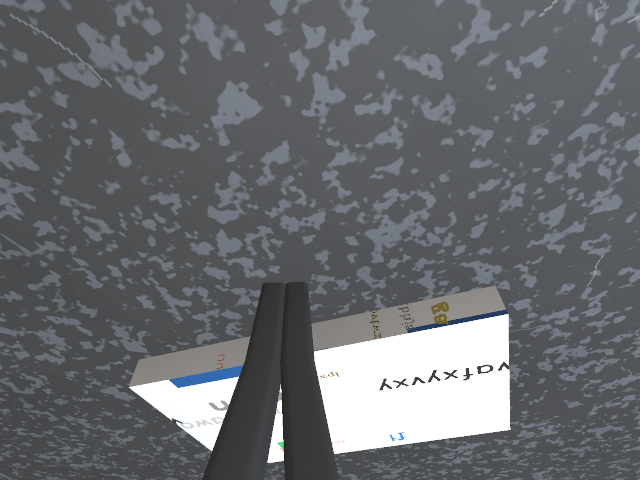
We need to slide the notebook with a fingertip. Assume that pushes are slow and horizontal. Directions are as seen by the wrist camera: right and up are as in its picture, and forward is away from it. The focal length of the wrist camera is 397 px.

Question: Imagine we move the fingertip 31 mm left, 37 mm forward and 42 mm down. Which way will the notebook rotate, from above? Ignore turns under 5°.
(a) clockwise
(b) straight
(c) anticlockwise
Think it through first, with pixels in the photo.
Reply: The push goes from [286, 295] to [218, 386].
In the photo, it goes mostly down.
The center of mass is at [335, 396].
The push's line passes left of the center of mass.
Pushing down, left of the center of mass, turns it counterclockwise.
Answer: c
